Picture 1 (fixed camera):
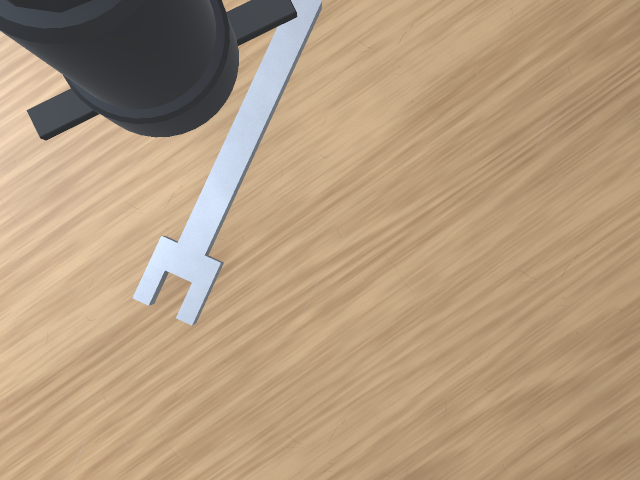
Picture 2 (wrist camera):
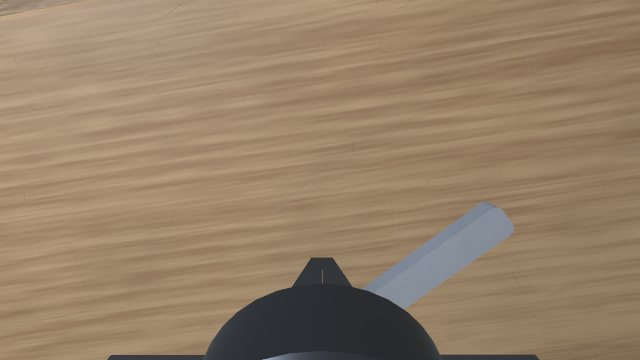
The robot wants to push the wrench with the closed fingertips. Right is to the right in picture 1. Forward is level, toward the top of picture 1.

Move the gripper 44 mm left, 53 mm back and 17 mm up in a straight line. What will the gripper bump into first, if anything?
Nothing
